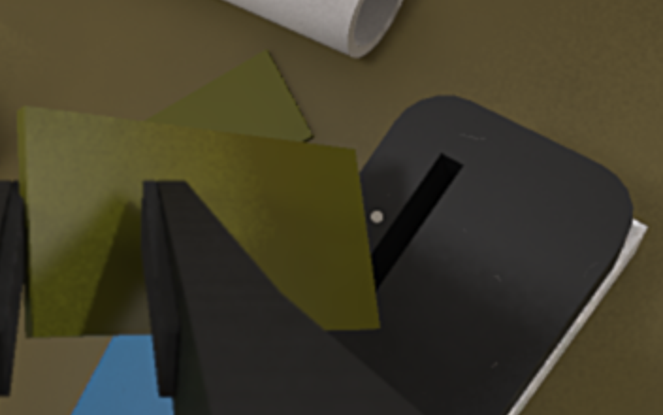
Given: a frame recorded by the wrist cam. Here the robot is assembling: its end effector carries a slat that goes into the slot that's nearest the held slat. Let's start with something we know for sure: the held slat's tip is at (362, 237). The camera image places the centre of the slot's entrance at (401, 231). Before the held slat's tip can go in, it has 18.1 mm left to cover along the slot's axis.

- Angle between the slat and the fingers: 65°
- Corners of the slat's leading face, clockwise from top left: (346, 152), (356, 148), (380, 328), (369, 329)

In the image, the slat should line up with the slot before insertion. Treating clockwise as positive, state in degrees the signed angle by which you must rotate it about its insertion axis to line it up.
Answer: +39°
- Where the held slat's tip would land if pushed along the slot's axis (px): (382, 255)

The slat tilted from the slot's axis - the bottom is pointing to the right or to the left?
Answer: Right

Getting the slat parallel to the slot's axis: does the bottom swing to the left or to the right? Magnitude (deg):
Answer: Left, 31°

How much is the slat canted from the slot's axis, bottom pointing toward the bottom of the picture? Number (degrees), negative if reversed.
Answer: -4

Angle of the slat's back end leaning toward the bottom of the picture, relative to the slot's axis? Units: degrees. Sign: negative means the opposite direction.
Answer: 4
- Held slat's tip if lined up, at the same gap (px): (384, 211)

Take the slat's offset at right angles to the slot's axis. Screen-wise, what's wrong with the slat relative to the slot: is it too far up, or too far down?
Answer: It's too far down on the screen.

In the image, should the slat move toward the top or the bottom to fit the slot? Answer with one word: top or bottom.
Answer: top
